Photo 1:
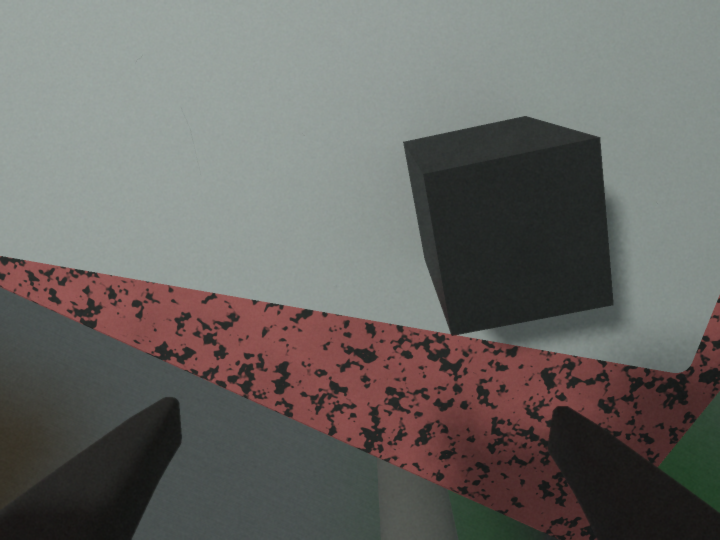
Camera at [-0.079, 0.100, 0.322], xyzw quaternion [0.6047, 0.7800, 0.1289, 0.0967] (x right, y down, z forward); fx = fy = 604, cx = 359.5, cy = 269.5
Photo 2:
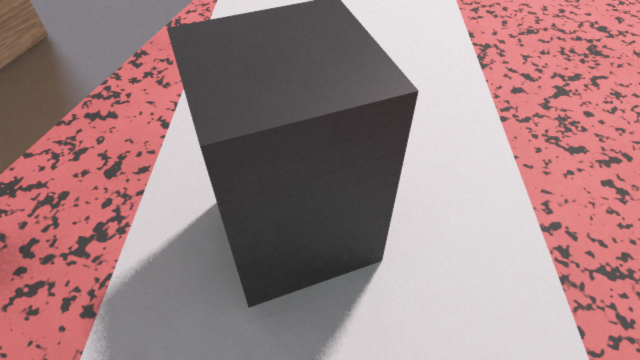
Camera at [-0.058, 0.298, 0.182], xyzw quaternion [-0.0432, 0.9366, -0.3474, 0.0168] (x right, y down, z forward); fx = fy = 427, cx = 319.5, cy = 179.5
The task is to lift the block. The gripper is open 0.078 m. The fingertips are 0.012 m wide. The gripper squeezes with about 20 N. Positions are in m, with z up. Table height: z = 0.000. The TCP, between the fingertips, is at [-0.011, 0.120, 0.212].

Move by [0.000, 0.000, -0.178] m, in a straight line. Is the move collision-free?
No.

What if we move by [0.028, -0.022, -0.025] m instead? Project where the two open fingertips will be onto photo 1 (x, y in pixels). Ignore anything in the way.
[107, 438] and [406, 444]
